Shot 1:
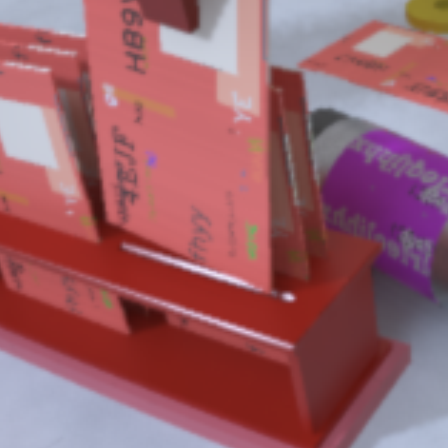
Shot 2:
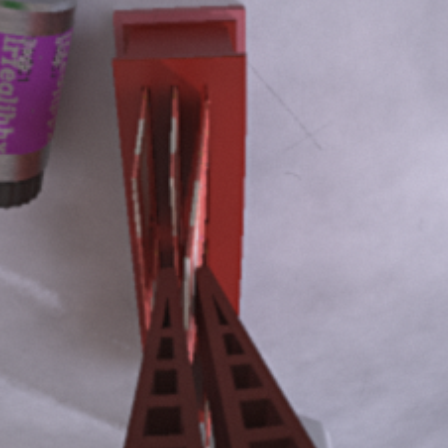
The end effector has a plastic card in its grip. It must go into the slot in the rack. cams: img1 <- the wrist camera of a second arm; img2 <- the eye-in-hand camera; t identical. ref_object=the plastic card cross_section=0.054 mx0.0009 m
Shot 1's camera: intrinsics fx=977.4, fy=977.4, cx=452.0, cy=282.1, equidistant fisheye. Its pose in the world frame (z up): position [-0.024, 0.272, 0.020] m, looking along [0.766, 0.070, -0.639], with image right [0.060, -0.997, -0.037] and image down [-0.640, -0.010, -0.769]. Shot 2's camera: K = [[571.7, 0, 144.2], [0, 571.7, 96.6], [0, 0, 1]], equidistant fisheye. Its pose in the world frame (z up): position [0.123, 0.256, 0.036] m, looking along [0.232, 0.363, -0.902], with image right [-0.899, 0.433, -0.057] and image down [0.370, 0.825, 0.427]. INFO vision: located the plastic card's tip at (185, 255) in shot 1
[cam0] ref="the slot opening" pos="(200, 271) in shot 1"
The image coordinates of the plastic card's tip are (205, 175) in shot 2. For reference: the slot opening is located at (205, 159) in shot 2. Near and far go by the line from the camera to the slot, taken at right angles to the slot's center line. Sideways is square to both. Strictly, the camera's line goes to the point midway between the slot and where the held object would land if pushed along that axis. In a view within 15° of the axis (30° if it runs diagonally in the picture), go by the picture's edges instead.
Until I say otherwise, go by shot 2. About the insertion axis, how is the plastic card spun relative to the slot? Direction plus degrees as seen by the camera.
CW 2°
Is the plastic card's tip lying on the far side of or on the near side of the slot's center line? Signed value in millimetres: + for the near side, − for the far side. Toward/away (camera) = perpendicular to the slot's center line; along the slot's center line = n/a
-4.0
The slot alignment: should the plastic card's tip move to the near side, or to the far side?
Near side
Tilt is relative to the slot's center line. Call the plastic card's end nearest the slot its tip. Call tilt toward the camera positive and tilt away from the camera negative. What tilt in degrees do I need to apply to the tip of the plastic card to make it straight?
+6°
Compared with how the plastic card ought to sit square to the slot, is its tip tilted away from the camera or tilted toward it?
Away from the camera
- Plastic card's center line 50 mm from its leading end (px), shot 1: (171, 75)
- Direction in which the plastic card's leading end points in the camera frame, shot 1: [-0.09, 0.78, 0.62]
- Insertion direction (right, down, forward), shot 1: [0.04, 0.77, 0.64]
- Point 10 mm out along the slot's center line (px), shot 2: (206, 175)
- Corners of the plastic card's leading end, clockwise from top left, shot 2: (205, 103), (208, 103), (203, 239), (201, 239)
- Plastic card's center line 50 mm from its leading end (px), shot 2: (195, 263)
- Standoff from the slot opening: 3.9 mm
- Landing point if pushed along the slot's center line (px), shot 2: (204, 169)
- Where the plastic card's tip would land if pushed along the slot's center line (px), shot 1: (188, 267)
